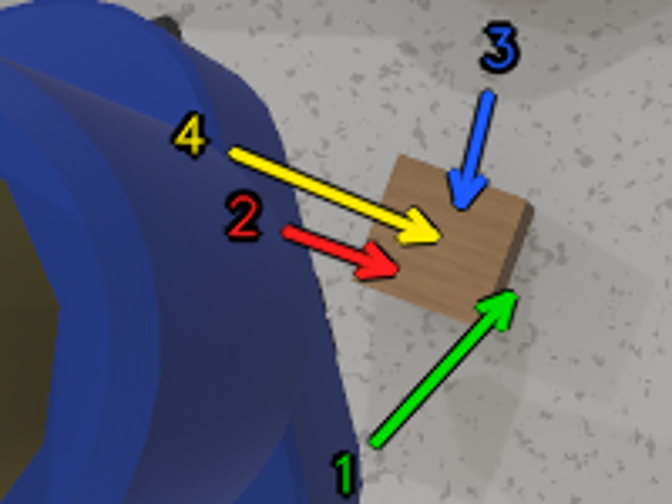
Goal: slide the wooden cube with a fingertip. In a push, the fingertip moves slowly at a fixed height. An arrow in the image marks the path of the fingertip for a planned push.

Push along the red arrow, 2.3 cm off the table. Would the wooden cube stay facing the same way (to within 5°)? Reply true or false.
false
